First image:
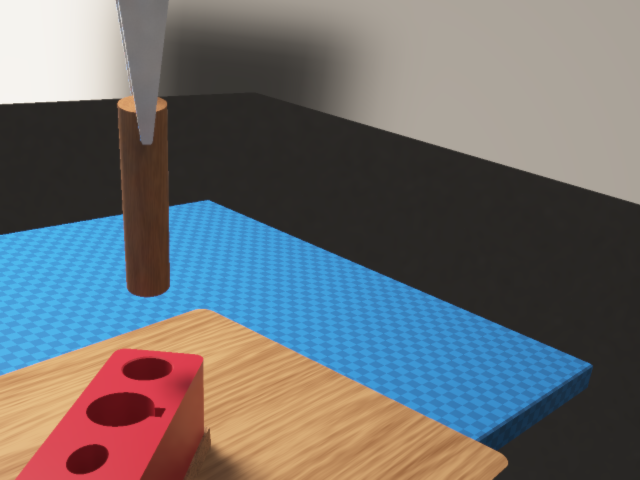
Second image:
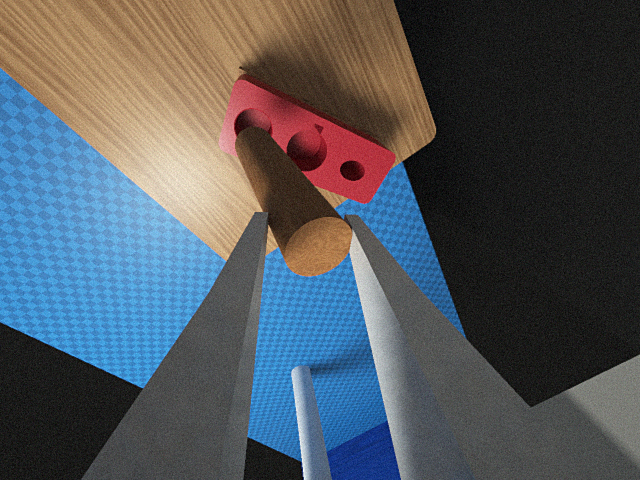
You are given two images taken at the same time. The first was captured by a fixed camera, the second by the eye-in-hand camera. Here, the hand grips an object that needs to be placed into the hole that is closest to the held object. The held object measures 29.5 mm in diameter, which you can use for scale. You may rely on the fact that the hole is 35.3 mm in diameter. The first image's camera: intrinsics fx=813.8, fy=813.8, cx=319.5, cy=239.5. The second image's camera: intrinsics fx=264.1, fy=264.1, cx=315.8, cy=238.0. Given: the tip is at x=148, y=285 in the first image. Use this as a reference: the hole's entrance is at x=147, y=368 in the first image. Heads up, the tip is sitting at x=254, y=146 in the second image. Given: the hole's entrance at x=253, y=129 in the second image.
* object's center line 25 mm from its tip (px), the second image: x=261, y=157
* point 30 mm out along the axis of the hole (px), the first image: x=146, y=329
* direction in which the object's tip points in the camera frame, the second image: [-0.37, -0.57, 0.74]
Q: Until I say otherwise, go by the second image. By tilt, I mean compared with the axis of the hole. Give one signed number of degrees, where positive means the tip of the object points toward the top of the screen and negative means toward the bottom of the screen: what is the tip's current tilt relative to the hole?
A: 2
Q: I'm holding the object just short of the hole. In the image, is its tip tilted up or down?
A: Up
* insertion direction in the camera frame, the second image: [-0.17, -0.58, 0.80]
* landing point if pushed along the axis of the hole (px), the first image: x=151, y=368
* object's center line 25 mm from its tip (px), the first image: x=147, y=254
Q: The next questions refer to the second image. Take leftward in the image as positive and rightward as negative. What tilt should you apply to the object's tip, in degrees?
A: -12°
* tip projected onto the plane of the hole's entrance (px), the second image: x=255, y=126
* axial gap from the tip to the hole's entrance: 64.6 mm
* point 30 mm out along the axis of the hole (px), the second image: x=253, y=137
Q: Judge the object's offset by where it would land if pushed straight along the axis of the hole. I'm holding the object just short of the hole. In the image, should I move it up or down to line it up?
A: down
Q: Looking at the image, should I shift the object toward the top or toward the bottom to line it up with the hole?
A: Shift it toward the bottom of the image.
